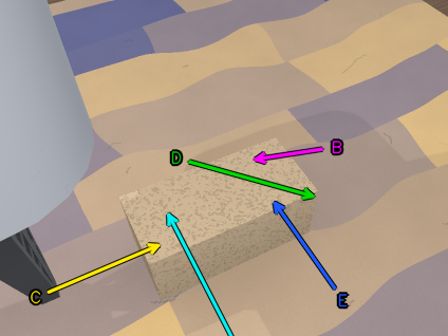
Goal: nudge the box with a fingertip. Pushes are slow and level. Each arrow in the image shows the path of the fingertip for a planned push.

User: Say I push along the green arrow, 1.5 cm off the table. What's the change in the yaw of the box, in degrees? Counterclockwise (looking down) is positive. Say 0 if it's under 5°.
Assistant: -34
